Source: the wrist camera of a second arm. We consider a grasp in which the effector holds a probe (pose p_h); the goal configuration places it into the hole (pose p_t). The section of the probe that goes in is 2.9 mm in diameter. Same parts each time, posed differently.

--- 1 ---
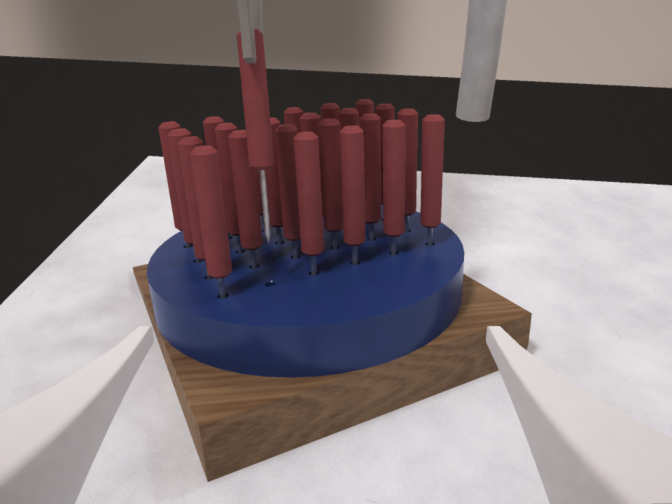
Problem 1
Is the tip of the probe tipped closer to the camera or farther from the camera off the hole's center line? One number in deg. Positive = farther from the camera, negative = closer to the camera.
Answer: -7
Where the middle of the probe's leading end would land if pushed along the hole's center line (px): (272, 282)

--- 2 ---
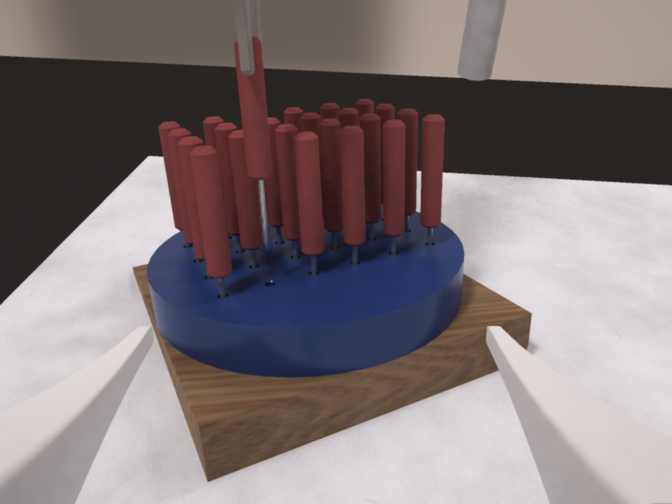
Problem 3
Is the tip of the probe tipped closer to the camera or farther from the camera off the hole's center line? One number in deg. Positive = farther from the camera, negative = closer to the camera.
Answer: 0
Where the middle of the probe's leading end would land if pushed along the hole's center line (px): (270, 282)

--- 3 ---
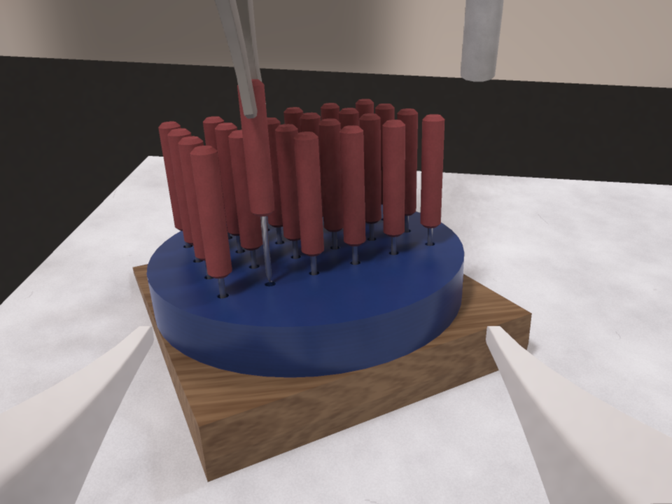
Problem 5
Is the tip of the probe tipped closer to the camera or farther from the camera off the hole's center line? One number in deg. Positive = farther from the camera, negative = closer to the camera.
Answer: 0
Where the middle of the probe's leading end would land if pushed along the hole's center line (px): (269, 283)

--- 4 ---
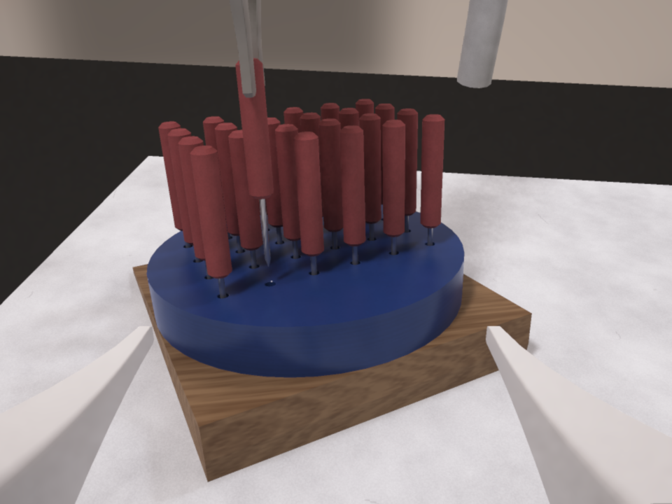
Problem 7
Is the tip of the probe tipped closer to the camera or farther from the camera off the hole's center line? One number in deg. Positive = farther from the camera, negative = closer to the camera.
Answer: 0
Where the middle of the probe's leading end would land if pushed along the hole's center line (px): (270, 283)

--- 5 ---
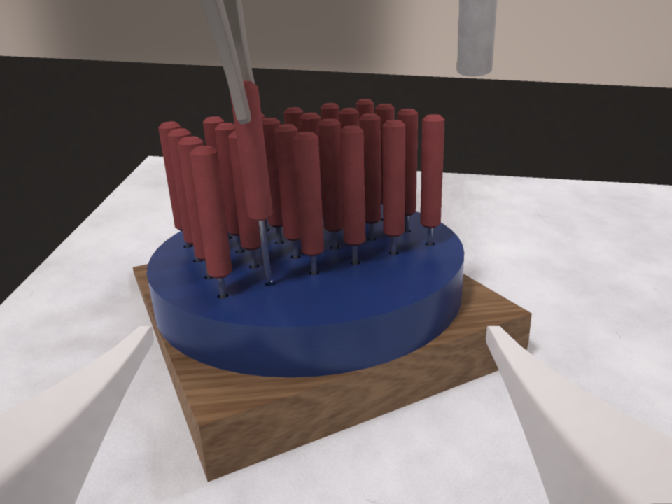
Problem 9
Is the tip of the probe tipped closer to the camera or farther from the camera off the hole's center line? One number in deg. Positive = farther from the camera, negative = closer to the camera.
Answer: 8
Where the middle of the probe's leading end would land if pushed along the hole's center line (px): (269, 285)

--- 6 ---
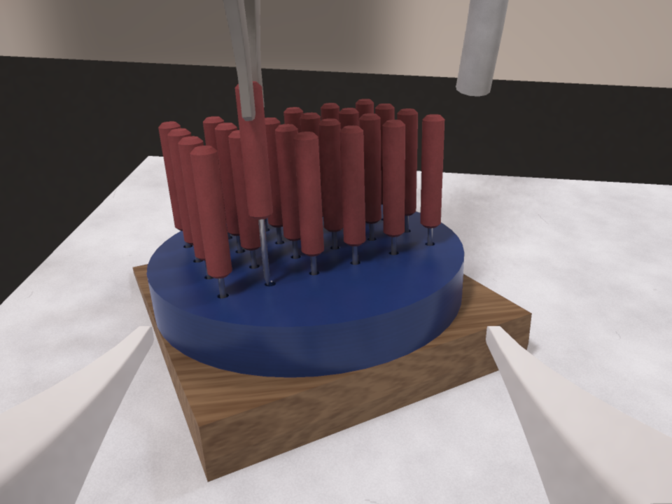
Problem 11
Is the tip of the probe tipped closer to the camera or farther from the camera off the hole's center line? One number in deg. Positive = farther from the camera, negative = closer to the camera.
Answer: 0
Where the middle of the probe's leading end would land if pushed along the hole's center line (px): (267, 285)

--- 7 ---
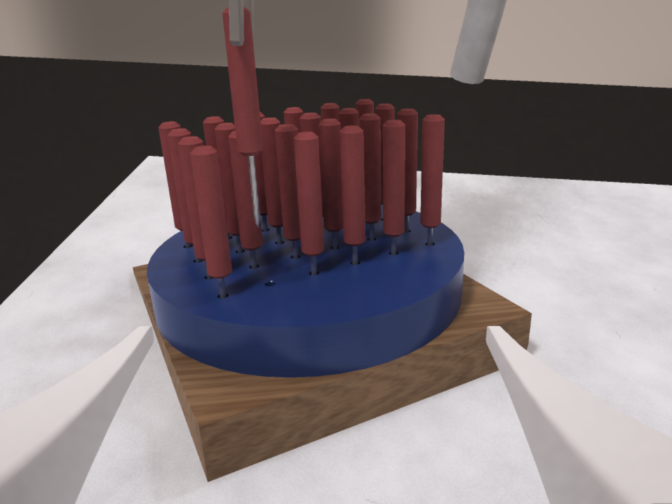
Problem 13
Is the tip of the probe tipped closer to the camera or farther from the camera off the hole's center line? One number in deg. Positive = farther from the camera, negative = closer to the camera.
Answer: 0
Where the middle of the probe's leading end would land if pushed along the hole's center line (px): (263, 283)

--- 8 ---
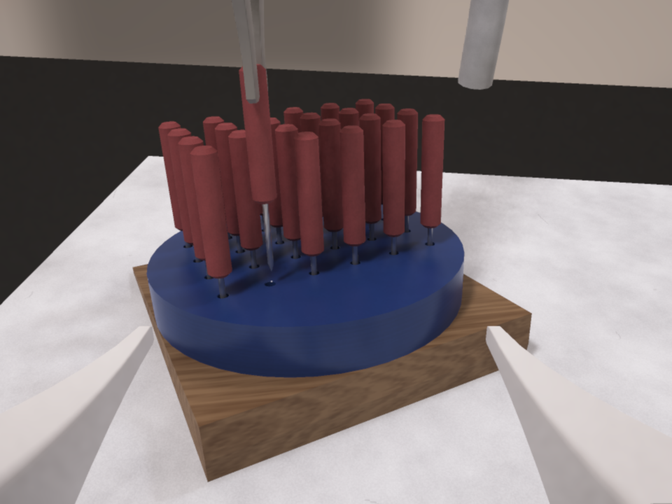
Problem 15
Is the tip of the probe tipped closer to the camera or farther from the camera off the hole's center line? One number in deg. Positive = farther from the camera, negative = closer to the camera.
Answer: 0
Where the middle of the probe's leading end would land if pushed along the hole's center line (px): (272, 283)
